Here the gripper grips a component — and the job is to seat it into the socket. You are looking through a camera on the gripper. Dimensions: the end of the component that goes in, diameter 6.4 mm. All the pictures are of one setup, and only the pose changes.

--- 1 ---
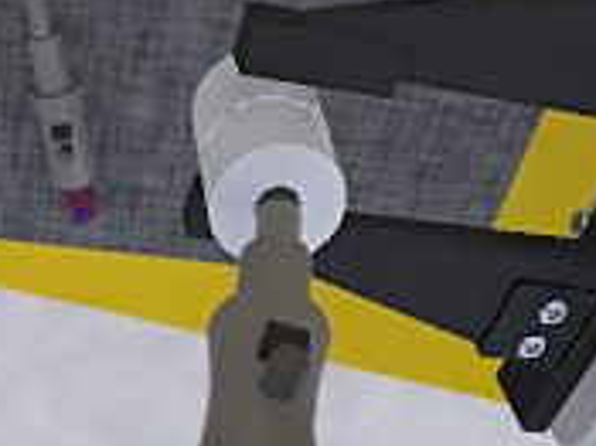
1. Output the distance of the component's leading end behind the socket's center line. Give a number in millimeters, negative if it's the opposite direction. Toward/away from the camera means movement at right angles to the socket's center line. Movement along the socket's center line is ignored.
0.1
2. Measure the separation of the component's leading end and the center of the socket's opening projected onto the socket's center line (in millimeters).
2.7

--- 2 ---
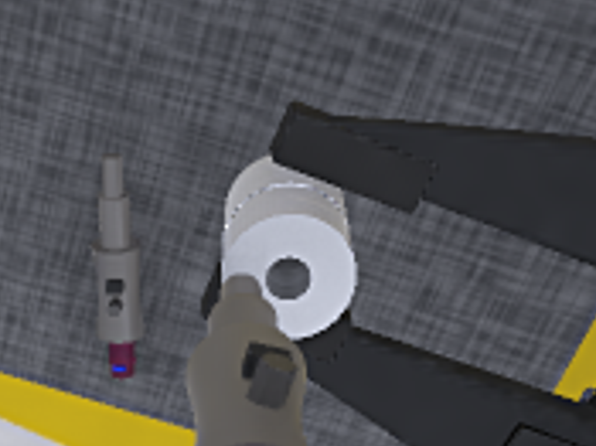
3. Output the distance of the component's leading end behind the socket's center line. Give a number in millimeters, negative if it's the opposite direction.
1.6
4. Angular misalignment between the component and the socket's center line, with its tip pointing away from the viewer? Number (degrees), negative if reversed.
-1
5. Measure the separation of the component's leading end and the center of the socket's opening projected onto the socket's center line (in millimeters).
0.3

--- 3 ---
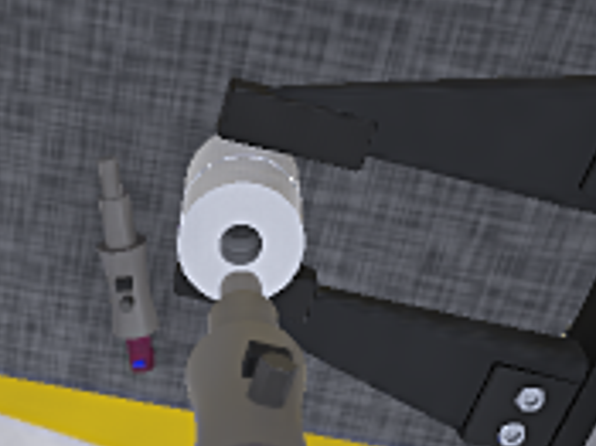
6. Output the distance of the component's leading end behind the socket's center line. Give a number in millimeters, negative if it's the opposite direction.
2.5
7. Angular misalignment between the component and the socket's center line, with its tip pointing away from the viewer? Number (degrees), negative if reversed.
-1
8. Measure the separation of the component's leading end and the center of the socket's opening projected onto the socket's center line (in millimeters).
11.6

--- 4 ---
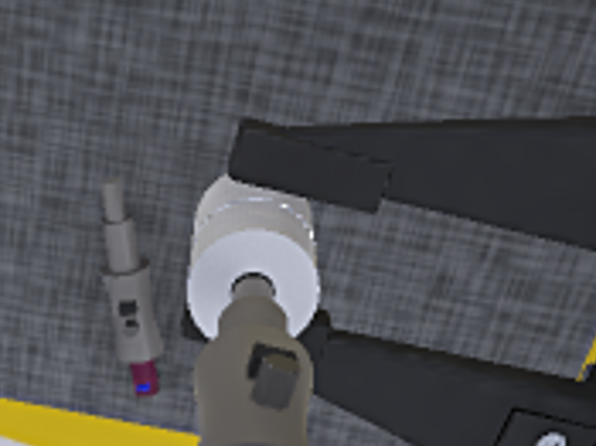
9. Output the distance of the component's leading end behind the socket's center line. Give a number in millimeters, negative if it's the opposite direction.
0.0
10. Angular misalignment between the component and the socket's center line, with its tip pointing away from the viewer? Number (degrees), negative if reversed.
0
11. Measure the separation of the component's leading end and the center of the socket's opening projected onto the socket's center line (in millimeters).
0.9

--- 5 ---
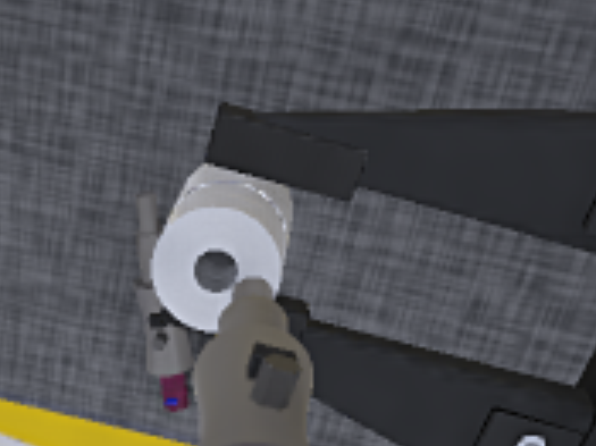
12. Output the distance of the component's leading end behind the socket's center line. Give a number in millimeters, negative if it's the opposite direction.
1.2
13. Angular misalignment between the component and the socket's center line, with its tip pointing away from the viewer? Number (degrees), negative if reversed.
-1
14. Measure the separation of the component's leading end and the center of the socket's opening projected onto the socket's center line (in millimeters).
2.6

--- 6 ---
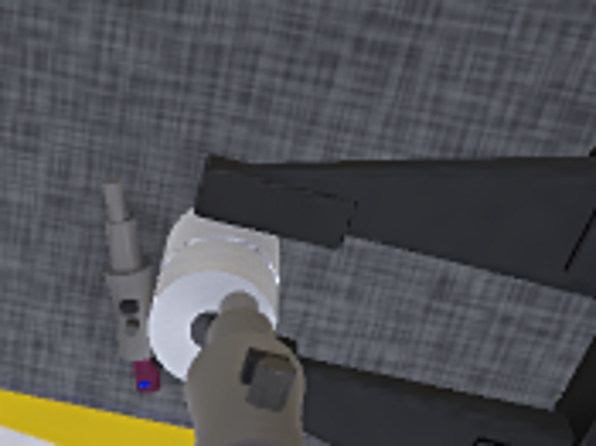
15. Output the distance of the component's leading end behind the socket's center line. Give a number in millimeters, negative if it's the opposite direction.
-4.4
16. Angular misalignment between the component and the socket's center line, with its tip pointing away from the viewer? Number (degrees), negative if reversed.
5
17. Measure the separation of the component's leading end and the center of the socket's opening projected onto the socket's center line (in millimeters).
0.6

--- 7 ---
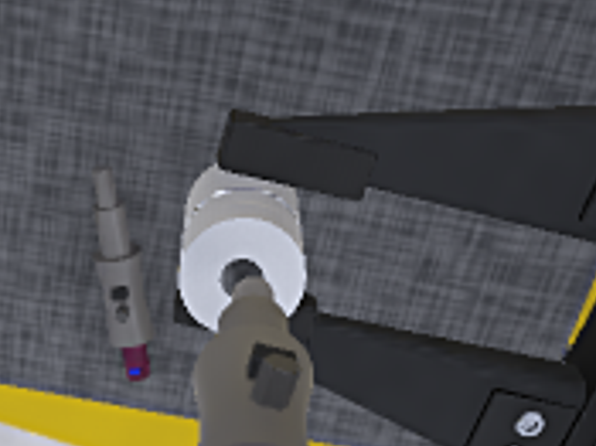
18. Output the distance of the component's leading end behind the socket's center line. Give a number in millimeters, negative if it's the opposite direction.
-0.9
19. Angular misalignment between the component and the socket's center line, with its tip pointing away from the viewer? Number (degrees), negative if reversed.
1
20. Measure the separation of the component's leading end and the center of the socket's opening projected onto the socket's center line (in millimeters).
8.5

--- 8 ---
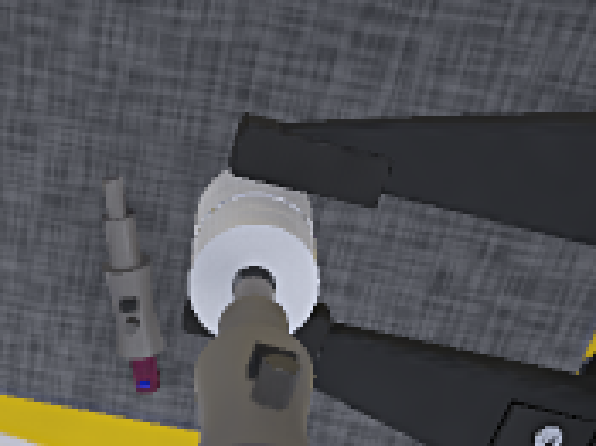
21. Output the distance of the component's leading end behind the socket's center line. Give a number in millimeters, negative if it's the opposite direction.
0.0
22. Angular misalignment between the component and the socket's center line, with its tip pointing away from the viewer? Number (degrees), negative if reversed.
0
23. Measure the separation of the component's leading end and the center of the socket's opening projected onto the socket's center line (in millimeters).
3.3
